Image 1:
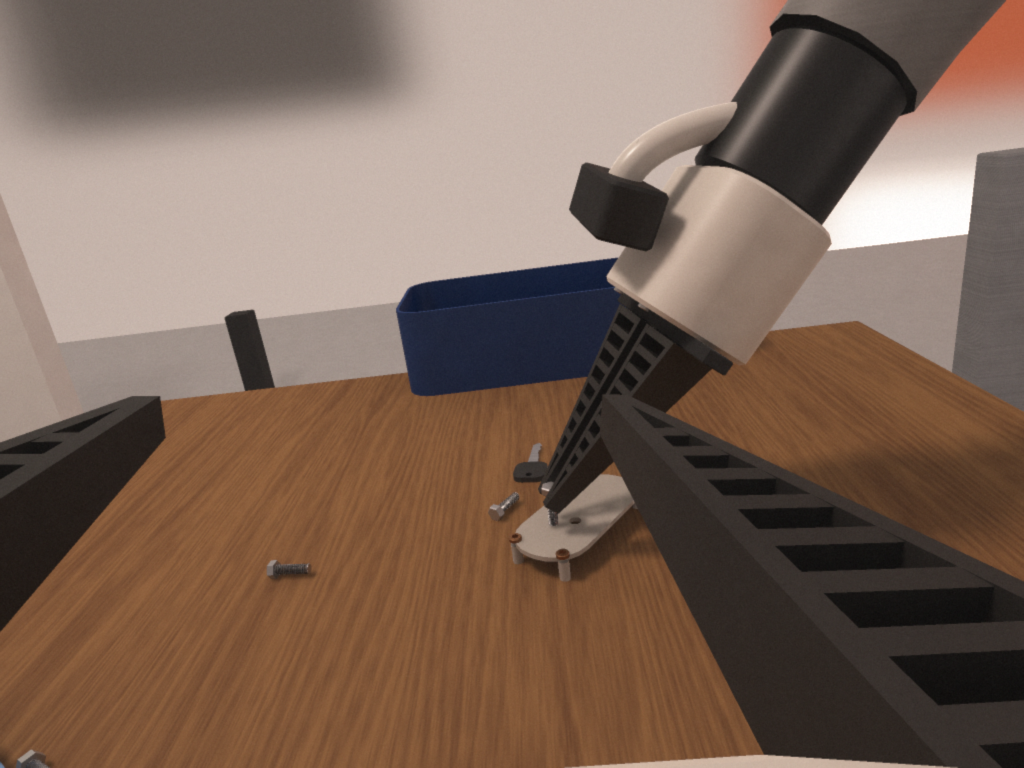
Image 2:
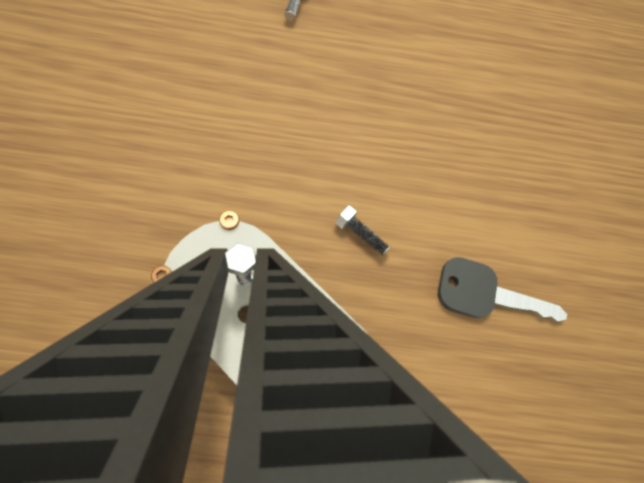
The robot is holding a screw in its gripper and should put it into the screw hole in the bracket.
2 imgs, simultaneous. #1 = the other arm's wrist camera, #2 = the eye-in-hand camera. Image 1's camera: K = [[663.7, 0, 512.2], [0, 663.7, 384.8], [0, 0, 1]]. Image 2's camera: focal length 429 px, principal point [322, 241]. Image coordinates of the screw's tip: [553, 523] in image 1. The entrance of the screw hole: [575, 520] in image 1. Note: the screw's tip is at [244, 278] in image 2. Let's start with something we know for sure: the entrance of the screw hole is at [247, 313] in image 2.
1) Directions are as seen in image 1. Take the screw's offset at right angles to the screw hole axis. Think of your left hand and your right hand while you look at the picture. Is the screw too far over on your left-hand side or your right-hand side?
It's too far over on the left-hand side.
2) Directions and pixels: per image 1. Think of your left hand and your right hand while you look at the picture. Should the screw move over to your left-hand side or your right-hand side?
It should move over to the right-hand side.
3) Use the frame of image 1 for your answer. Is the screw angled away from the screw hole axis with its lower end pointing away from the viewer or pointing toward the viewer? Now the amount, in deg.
Toward, 1.1°
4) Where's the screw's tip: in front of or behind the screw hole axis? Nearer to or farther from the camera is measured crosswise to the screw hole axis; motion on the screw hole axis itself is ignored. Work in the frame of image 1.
In front
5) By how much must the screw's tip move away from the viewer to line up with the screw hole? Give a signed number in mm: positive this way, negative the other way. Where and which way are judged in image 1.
2.8
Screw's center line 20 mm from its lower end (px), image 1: [550, 487]
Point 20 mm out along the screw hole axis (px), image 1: [571, 484]
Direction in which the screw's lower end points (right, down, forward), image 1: [0.11, 0.94, 0.33]
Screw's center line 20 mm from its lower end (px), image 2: [240, 258]
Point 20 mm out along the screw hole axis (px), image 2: [243, 297]
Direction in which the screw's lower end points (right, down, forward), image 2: [-0.12, 0.34, 0.93]
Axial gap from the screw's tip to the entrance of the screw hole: 1.2 mm
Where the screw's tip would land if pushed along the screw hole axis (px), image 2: [244, 279]
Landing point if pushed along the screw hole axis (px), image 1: [554, 526]
